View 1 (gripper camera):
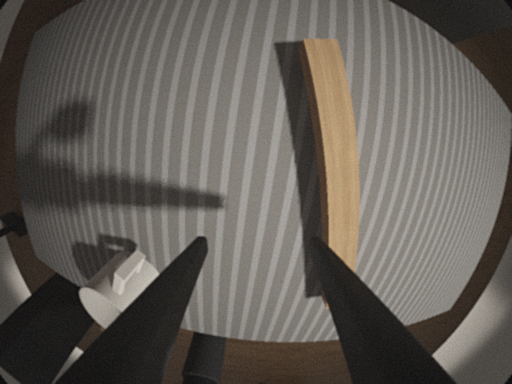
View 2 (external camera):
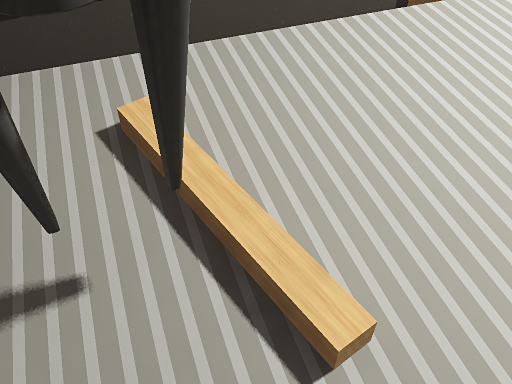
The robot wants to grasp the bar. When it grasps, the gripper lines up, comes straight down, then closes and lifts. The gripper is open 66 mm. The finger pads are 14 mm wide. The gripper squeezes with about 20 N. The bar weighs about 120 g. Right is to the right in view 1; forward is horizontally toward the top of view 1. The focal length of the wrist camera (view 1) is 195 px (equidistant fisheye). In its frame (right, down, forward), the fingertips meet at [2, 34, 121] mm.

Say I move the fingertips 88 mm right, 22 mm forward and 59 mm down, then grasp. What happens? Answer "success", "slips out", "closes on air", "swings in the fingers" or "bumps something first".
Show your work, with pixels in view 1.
Open fingertips: [319, 189] and [378, 189]
Their height above the table: 9 mm
Way in: clear.
The fingers overlap it by 15 mm from their tips.
Width at the pads: 31 mm
Once gripped, the pads press on it about 5° from head-on.
Weight: about 120 g
Center of mass: [339, 193], 3 mm horizontally from the middle of where it's gripped
The pads can hold that.
Answer: success

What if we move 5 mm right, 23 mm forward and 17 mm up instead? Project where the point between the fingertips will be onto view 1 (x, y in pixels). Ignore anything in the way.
[269, 223]

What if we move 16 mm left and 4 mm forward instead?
[232, 239]
